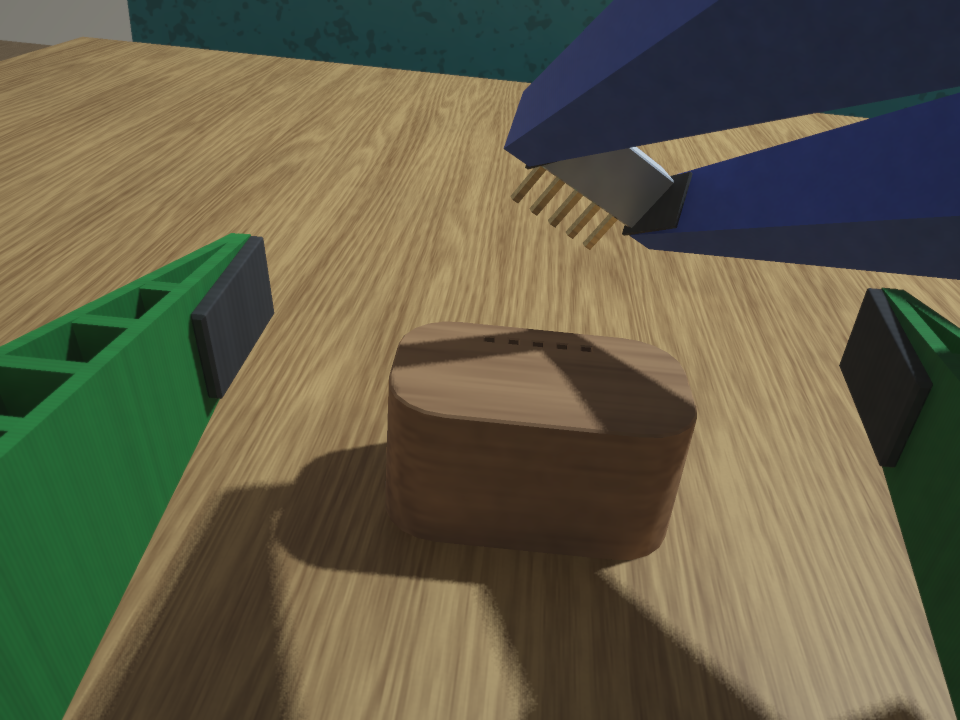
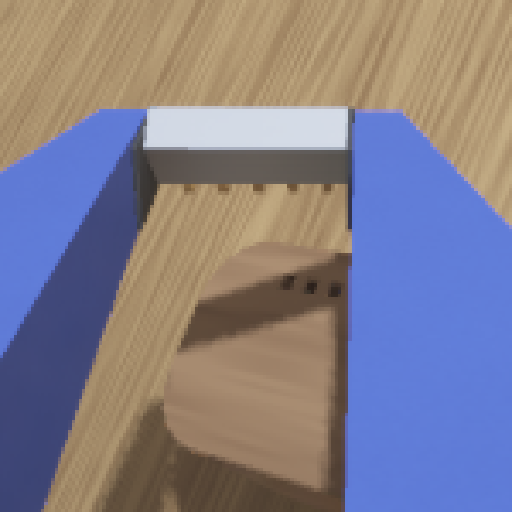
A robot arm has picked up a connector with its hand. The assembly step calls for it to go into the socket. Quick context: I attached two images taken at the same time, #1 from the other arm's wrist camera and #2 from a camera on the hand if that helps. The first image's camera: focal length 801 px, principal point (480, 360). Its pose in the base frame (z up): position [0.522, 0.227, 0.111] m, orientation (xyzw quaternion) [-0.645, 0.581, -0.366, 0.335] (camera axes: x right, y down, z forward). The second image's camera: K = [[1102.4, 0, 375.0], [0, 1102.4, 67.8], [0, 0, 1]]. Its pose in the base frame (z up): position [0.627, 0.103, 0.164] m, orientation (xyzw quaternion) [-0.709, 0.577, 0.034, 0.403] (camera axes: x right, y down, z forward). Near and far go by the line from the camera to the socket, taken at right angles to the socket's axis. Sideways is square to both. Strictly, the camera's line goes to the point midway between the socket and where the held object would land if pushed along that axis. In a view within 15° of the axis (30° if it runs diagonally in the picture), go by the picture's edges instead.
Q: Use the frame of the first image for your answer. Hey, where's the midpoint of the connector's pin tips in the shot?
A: (551, 224)

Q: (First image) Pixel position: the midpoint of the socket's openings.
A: (538, 343)

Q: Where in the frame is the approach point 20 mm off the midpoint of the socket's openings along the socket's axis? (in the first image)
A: (550, 254)

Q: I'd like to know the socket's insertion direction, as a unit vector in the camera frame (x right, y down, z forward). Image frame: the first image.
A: [-0.08, 0.86, 0.51]

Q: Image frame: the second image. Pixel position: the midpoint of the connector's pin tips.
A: (259, 188)

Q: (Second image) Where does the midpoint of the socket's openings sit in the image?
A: (334, 289)

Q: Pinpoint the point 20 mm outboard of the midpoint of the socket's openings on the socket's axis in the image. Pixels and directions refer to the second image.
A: (261, 236)

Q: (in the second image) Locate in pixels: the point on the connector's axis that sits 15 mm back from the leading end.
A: (250, 146)

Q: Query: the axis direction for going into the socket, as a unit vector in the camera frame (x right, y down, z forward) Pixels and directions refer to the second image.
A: [0.51, 0.53, 0.67]

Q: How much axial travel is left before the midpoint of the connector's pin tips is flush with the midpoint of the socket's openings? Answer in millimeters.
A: 24 mm

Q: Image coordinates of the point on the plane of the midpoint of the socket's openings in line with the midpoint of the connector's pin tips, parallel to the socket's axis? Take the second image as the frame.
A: (346, 256)

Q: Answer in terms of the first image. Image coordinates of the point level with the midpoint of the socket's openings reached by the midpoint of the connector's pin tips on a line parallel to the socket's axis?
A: (537, 330)

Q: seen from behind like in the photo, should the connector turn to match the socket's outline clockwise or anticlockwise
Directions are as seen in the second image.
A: clockwise

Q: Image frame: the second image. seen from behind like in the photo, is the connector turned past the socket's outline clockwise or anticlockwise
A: anticlockwise

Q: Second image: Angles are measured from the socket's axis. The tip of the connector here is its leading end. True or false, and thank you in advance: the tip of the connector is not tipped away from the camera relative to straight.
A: False

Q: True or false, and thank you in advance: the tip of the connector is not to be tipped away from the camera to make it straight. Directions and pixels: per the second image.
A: True

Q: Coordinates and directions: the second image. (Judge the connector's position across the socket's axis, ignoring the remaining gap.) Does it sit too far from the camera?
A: Yes.

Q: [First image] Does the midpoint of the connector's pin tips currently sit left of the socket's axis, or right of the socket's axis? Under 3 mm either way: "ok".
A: ok

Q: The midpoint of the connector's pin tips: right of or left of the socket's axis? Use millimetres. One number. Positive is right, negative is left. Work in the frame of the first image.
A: -1
